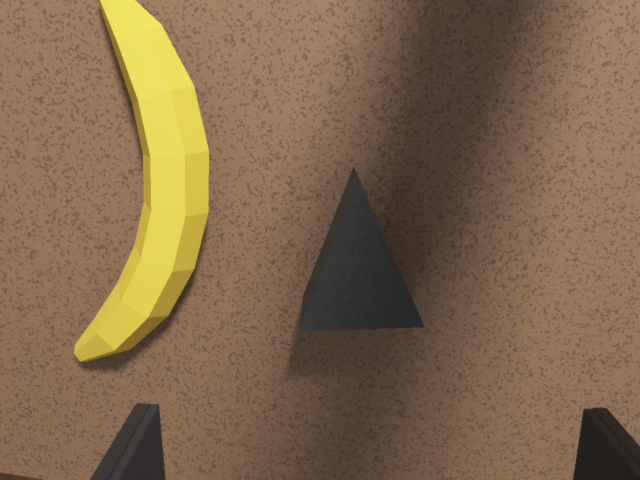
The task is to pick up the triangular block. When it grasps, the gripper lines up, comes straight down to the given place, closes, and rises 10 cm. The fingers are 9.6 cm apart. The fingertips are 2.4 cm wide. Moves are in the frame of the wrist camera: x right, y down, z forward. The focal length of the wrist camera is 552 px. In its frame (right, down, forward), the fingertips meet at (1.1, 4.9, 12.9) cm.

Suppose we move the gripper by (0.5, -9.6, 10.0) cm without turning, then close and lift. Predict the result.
The fingers miss it, and close on air.

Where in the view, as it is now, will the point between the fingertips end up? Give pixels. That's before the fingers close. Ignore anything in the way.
(359, 126)

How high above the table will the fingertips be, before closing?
2.0 cm

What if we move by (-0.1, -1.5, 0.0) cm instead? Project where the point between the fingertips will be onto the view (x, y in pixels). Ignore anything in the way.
(362, 388)

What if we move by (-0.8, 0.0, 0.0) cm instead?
(335, 450)

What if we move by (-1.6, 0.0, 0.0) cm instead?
(299, 450)

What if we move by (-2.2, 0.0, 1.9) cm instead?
(281, 422)

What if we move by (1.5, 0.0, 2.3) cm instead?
(414, 417)

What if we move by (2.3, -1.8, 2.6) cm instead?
(443, 351)

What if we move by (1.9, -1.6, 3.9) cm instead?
(421, 347)
